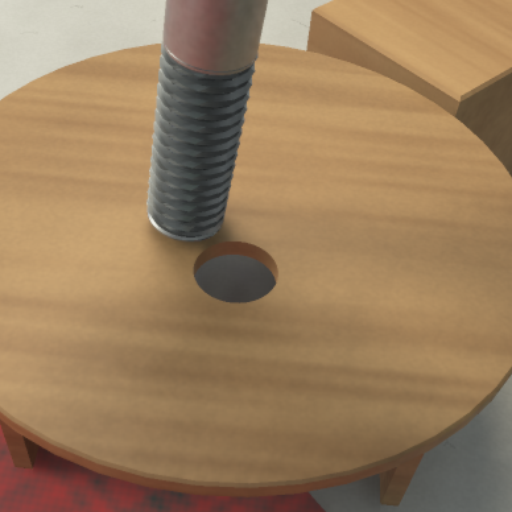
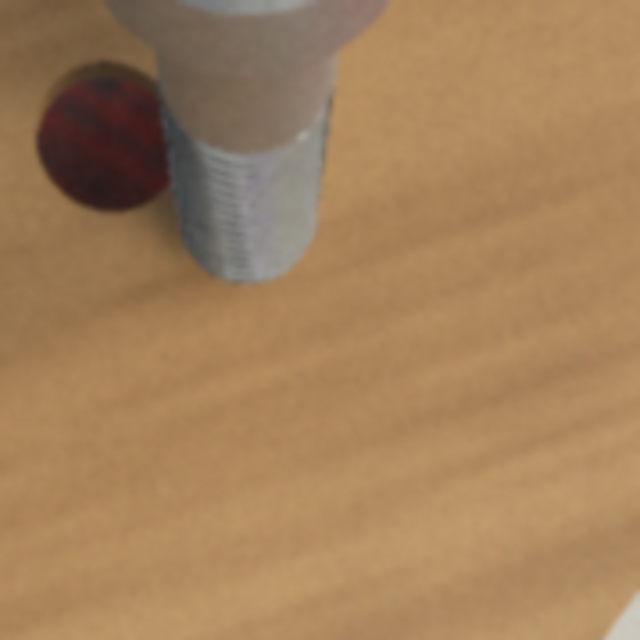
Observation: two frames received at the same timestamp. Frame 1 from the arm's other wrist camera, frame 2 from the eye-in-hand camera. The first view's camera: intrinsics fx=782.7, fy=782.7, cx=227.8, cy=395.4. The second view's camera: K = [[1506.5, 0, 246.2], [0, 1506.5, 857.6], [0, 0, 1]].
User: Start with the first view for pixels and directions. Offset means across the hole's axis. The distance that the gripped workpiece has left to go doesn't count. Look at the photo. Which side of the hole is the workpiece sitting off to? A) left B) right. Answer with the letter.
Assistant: A

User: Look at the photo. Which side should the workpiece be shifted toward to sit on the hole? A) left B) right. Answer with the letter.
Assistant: B

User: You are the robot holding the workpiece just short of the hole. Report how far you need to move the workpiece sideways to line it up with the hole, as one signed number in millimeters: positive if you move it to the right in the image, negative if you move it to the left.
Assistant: +7.8 mm

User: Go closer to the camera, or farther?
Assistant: Closer.

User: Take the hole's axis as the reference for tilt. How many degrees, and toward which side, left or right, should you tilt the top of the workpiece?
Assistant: 6 degrees, left
